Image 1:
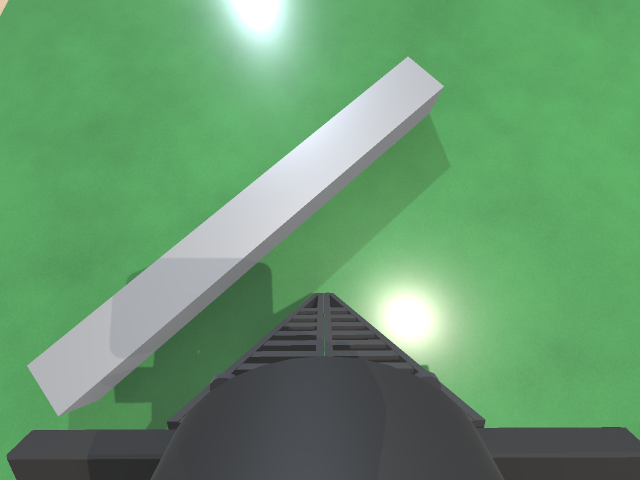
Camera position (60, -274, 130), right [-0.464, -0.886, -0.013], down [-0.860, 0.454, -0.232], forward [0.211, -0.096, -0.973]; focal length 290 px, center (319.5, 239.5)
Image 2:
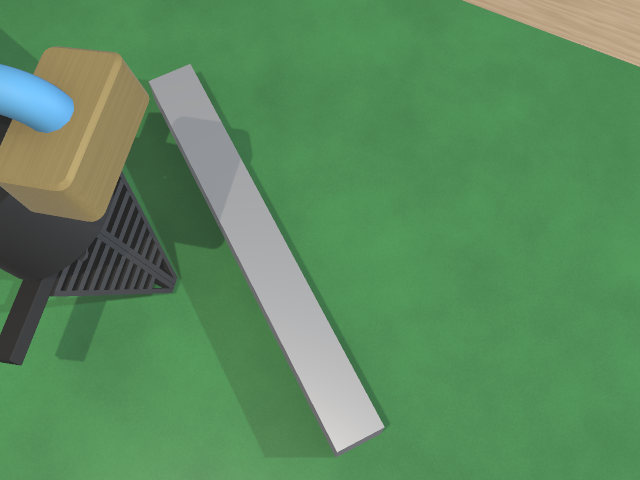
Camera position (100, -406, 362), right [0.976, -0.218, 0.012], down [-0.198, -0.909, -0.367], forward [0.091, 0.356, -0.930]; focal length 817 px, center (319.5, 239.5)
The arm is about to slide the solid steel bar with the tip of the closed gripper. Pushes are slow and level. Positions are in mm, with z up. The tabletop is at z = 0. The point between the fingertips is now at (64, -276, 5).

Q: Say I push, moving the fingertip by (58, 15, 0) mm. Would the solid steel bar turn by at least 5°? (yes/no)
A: yes

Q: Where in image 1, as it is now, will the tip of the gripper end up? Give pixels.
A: (235, 199)

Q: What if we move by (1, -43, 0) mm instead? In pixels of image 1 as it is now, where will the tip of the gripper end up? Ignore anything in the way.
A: (409, 249)

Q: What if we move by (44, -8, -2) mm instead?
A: (295, 204)
